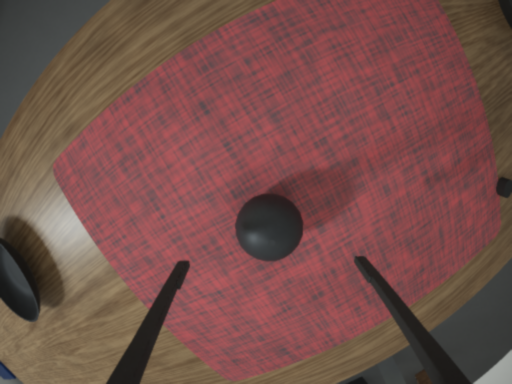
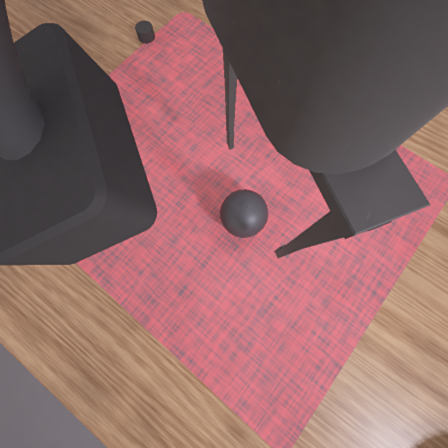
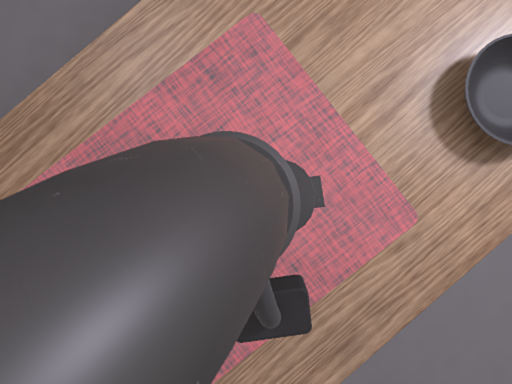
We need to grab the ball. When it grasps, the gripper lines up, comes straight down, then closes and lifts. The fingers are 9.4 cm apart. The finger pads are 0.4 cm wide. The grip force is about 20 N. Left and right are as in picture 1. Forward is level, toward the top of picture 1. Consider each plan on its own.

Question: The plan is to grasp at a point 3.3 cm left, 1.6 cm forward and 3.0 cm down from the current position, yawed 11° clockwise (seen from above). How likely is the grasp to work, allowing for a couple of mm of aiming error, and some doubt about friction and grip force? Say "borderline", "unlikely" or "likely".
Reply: unlikely

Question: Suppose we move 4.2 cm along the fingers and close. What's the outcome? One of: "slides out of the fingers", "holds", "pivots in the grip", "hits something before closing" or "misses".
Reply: holds

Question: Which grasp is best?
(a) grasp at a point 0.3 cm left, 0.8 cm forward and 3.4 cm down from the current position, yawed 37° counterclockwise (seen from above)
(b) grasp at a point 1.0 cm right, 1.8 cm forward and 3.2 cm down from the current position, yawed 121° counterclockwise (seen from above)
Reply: (a)
